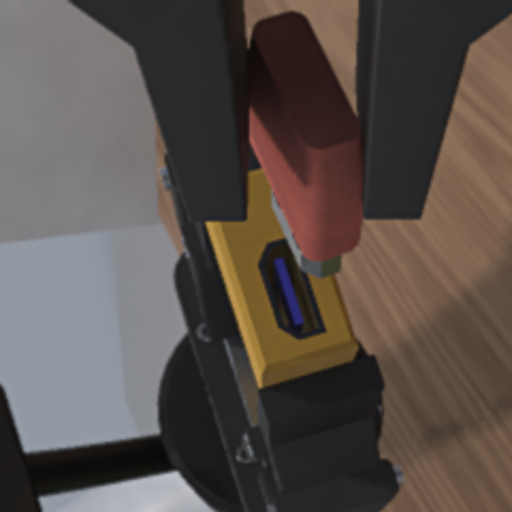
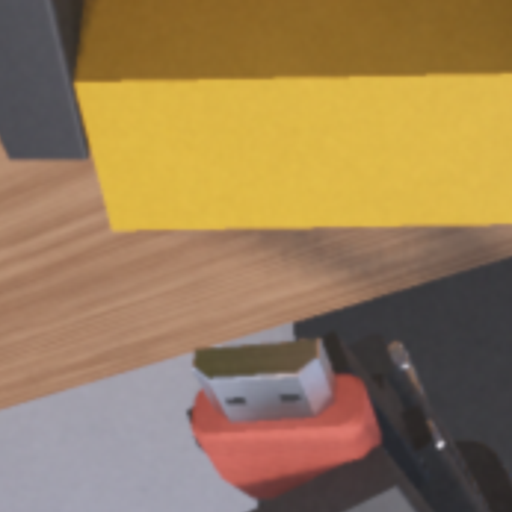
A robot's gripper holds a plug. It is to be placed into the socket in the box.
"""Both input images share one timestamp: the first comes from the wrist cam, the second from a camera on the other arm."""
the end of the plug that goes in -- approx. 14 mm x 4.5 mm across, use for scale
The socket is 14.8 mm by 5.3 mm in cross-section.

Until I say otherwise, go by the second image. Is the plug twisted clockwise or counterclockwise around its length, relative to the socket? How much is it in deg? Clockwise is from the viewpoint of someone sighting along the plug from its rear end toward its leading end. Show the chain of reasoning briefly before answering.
Across its leading end, its midline runs from (191, 364) to (318, 355)
Matched to the socket, that would run from (191, 368) to (318, 351)
So it's rolled about 4° counterclockwise
Answer: 4 degrees counterclockwise
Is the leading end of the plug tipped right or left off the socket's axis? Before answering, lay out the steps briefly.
Leading end at (254, 360)
20 mm back along its center line: (298, 451)
If it were straight, that would be at (265, 457)
The difference has a component of 33.1 px right
At about 8.27 px/mm, that's 33.1 / 8.27 = 4.0 mm
Its rear end leans asin(4.0 / 20) = 12° that way, so its leading end points left
Answer: left
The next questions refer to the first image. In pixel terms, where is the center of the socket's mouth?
(289, 289)
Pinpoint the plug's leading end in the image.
(302, 233)
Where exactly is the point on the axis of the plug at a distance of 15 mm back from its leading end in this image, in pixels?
(304, 155)
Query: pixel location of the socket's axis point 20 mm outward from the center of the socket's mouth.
(294, 241)
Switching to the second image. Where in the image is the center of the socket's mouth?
(261, 159)
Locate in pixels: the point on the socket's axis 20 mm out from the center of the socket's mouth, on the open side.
(273, 308)
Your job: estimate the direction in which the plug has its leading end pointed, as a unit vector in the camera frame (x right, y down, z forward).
[-0.22, -0.41, -0.89]
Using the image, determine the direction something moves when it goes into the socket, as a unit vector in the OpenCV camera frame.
[-0.02, -0.44, -0.90]
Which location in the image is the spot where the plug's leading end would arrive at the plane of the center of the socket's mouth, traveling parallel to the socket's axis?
(231, 160)
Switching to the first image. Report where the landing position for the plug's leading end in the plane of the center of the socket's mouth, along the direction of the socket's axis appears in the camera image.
(294, 304)
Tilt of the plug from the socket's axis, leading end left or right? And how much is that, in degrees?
3 degrees right
